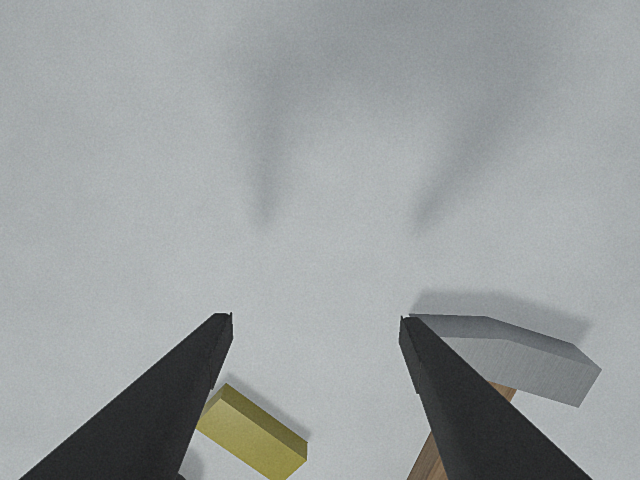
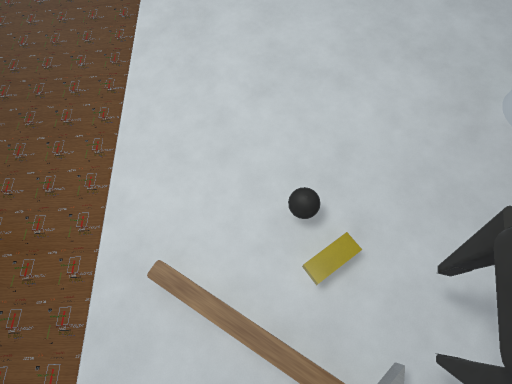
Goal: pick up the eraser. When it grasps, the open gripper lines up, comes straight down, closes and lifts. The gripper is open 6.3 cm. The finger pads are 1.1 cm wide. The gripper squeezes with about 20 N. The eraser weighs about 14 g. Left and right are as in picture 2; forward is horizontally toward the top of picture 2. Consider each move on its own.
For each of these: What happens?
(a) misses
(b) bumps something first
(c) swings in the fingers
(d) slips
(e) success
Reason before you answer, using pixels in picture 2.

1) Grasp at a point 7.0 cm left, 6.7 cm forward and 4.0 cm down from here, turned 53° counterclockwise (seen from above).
Open fingertips: [317, 223] and [360, 268]
Their height above the table: 0.8 cm
Way in: a finger hits the ball at [313, 213].
Answer: b

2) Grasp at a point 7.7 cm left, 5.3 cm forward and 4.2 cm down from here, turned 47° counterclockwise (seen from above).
Open fingertips: [313, 233] and [351, 285]
Their height above the table: 0.6 cm
Way in: clear.
The fingers overlap it by 0.7 cm from their tips.
Width at the pads: 2.3 cm
Once gripped, the pads press on it head-on.
Weight: about 14 g
Center of mass: [331, 258], 0.0 cm horizontally from the middle of where it's gripped
The pads can hold that.
Answer: e

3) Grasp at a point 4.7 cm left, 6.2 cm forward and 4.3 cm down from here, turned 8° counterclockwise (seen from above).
Open fingertips: [361, 281] and [359, 222]
Their height above the table: 0.5 cm
Way in: clear.
The fingers overlap it by 0.8 cm from their tips.
They meet a corner or a slope.
That's too steep for friction to hold.
Answer: d

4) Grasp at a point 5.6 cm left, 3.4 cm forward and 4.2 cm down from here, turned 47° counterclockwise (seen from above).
Open fingertips: [335, 251] and [376, 306]
Their height above the table: 0.6 cm
Way in: a finger hits the eraser at [332, 253].
Answer: b

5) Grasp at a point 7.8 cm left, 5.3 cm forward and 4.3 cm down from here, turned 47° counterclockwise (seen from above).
Open fingertips: [313, 234] and [351, 285]
Their height above the table: 0.5 cm
Way in: clear.
The fingers overlap it by 0.8 cm from their tips.
Width at the pads: 2.3 cm
Once gripped, the pads press on it head-on.
Weight: about 14 g
Center of mass: [331, 258], 0.0 cm horizontally from the middle of where it's gripped
The pads can hold that.
Answer: e

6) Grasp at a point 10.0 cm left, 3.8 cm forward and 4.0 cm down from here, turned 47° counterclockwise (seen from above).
Open fingertips: [293, 248] and [331, 301]
Their height above the table: 0.8 cm
Way in: clear.
The fingers overlap it by 0.5 cm from their tips.
Width at the pads: 2.3 cm
Once gripped, the pads press on it head-on.
Weight: about 14 g
Center of mass: [331, 258], 2.6 cm horizontally from the middle of where it's gripped
The pads can hold that.
Answer: e
